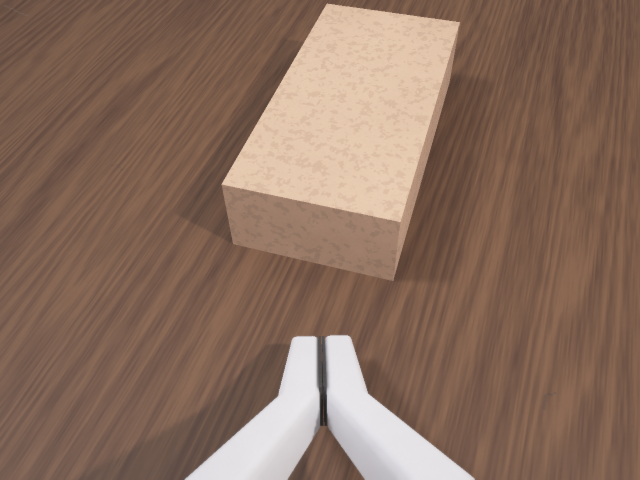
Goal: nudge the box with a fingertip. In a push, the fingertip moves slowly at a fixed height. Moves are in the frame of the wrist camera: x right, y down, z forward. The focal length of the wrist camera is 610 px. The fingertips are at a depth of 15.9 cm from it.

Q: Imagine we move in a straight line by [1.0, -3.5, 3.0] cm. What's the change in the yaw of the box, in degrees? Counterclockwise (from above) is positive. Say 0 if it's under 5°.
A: 0
